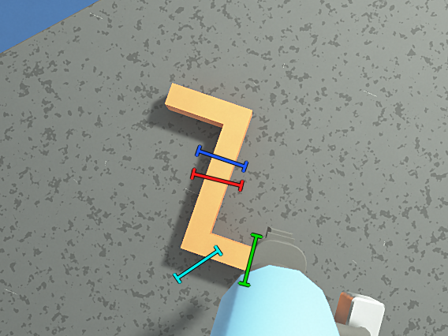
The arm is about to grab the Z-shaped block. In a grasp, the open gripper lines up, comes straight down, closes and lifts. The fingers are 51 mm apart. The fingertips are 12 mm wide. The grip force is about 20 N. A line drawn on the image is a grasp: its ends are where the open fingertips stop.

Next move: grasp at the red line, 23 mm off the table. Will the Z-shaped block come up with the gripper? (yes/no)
yes
